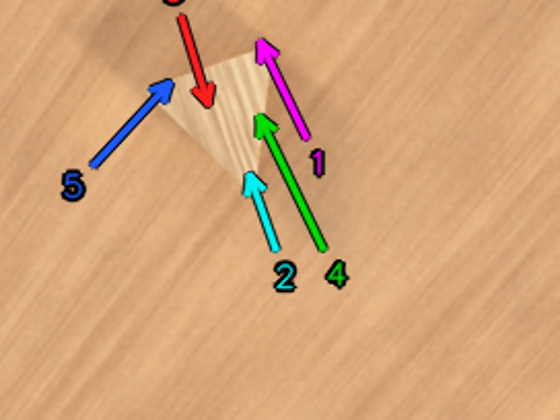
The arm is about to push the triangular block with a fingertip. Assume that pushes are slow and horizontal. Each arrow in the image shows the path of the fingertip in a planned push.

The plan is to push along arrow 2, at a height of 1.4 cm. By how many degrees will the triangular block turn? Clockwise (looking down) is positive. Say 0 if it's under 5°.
0
